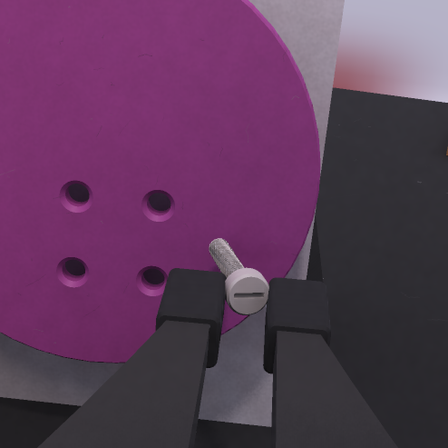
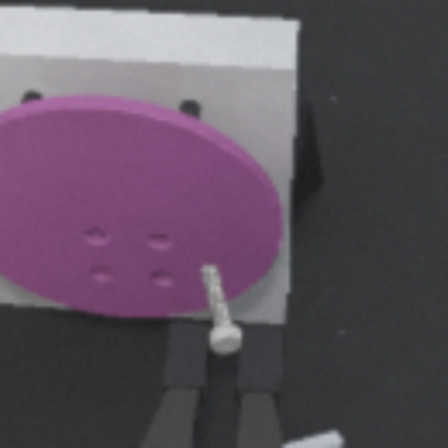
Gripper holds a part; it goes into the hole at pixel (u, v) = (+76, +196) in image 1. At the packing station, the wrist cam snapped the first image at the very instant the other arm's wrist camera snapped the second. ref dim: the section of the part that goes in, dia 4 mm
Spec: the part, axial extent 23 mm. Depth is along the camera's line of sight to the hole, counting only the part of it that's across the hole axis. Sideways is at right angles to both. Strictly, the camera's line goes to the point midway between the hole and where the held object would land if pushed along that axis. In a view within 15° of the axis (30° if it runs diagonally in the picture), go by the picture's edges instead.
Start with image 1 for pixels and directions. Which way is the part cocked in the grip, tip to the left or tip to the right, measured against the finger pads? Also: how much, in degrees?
17 deg left

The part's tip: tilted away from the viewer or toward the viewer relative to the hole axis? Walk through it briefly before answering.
Tip at (218, 247)
20 mm back along its center line: (244, 288)
If it were straight, that would be at (210, 290)
The difference has a component of 12.4 px toward the viewer
At about 5.42 px/mm, that's 12.4 / 5.42 = 2.3 mm
Its tail end leans asin(2.3 / 20) = 7° that way, so its tip points away from the viewer
Answer: away

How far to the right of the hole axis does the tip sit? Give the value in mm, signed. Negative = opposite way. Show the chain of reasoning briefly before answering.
Tip at (218, 247), hole at (76, 196)
Gap along the axis ≈ 3.3 mm
Pushed straight in, it lands at (219, 241)
Its miss has a component of 149.7 px to the right
Scale that way ≈ 5.24 px/mm
Offset = 149.7 / 5.24 = 28.6 mm
Answer: +28.6

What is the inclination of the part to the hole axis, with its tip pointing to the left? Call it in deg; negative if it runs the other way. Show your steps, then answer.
Tip at (218, 247)
20 mm back along its center line: (244, 288)
If it were straight, that would be at (210, 290)
The difference has a component of 30.6 px to the right
At about 5.84 px/mm, that's 30.6 / 5.84 = 5.2 mm
Its tail end leans asin(5.2 / 20) = 15° that way, so its tip points to the left
Answer: +15

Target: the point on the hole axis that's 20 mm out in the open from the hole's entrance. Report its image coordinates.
(52, 233)

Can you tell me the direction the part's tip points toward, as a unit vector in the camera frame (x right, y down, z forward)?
[-0.26, -0.32, 0.91]

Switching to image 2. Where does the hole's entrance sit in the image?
(96, 237)

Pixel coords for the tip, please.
(209, 269)

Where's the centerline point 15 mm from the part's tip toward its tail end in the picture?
(220, 317)

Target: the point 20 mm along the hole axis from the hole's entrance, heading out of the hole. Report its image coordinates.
(84, 303)

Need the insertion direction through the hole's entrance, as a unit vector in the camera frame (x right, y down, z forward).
[0.10, -0.75, 0.65]

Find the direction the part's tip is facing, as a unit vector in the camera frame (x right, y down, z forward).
[-0.19, -0.72, 0.67]

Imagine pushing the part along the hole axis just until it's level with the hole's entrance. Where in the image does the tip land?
(210, 259)
